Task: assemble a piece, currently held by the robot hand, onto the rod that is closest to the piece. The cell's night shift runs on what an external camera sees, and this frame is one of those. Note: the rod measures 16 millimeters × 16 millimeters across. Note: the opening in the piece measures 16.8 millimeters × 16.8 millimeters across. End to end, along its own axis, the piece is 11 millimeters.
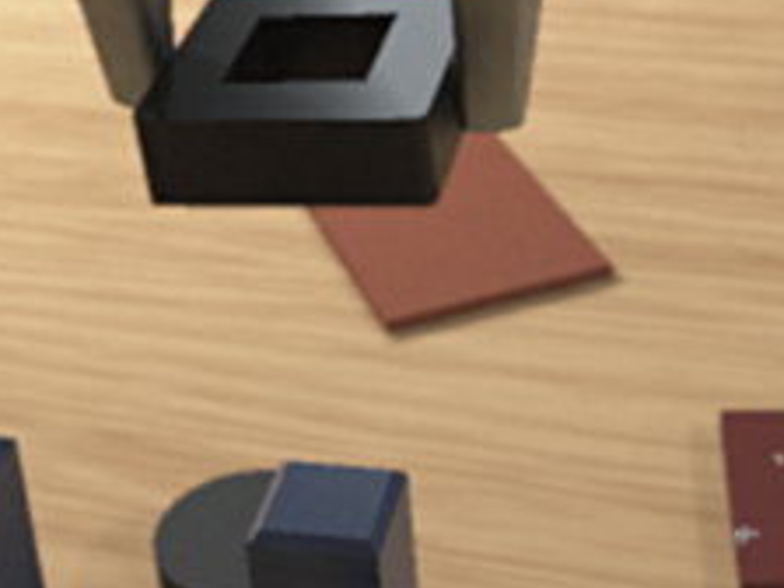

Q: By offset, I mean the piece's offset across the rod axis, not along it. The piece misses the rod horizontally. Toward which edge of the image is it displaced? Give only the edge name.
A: right
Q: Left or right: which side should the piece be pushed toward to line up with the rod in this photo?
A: left
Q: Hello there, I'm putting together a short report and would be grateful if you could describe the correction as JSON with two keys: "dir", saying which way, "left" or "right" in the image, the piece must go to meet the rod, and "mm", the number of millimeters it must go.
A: {"dir": "left", "mm": 4.3}
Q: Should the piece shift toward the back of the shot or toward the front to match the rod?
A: Toward the front
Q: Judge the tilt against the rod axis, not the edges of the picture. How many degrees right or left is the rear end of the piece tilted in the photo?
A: 3° left.
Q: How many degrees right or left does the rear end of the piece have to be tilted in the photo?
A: 3° right.
